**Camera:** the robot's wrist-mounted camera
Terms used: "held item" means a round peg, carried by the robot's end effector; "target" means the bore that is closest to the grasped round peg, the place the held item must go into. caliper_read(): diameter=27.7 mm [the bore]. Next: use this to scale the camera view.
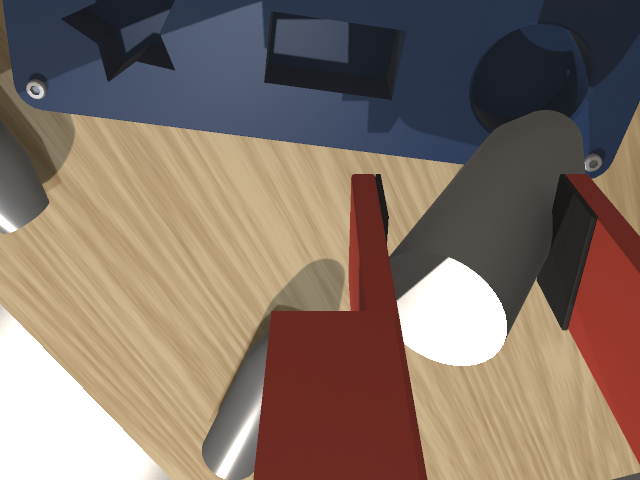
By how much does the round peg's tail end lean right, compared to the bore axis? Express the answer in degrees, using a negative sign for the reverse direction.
-31
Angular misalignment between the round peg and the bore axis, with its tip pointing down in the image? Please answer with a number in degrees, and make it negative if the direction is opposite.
-3
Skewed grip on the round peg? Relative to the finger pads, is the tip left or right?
Right
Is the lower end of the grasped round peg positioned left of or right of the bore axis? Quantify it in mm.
2.1 mm right
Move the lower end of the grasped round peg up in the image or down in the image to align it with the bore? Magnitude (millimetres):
9.5 mm up
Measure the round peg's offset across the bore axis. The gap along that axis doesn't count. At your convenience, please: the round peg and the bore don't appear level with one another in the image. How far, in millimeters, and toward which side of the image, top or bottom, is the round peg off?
Toward the bottom, 9.5 mm
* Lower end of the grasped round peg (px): [546, 142]
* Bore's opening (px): [532, 85]
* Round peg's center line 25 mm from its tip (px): [513, 193]
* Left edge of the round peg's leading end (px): [513, 133]
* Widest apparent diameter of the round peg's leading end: 70 px
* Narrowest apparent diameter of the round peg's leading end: 62 px
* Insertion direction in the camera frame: [0.00, -0.56, 0.83]
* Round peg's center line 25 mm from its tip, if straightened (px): [585, 196]
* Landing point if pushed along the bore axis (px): [533, 123]
